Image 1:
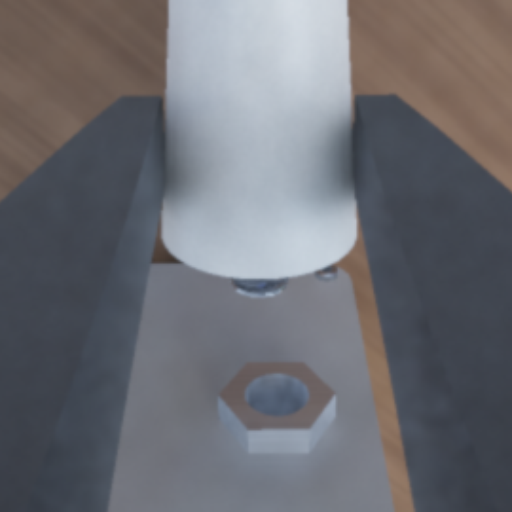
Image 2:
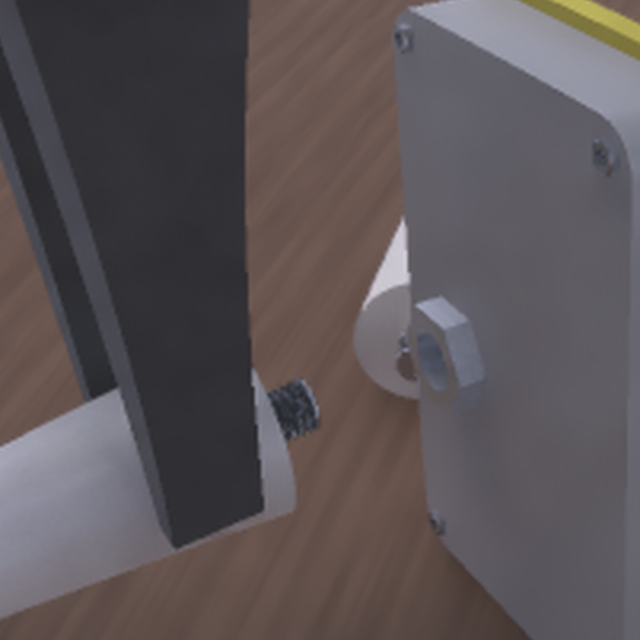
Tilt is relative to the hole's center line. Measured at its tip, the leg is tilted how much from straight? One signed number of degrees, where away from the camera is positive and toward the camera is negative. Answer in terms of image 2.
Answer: -1.7°
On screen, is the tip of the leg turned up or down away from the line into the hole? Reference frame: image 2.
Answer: up
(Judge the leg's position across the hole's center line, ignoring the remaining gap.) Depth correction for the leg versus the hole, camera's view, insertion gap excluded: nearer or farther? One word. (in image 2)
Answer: farther
